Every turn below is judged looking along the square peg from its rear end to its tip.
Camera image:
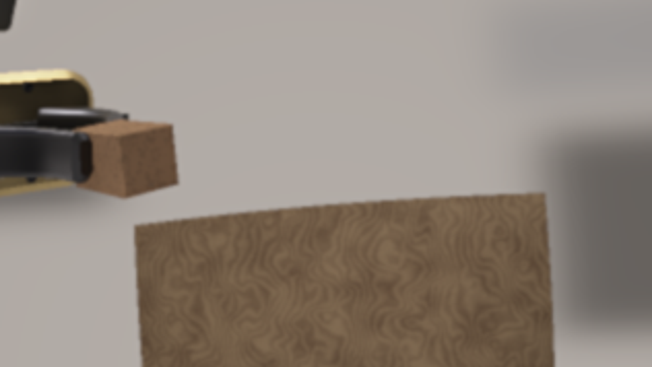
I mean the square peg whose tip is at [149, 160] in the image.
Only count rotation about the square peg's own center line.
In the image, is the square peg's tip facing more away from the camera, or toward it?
Toward
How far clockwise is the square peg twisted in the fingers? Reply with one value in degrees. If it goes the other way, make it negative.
+7
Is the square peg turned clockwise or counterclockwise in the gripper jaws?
Clockwise
